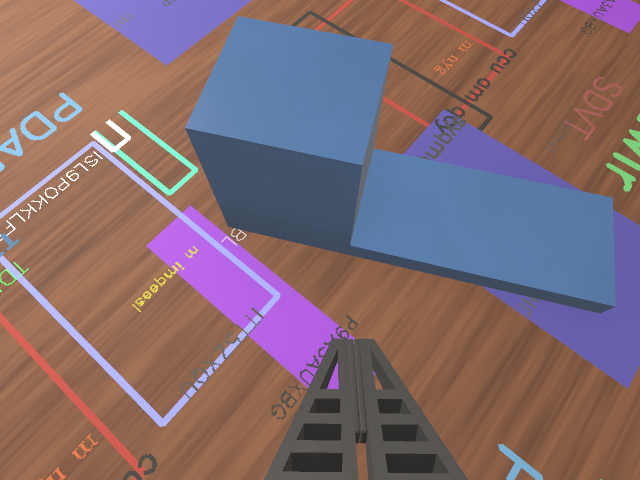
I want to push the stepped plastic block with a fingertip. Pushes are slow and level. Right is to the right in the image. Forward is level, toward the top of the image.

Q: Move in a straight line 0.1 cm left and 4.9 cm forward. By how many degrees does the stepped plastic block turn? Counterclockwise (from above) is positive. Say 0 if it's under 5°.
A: 0
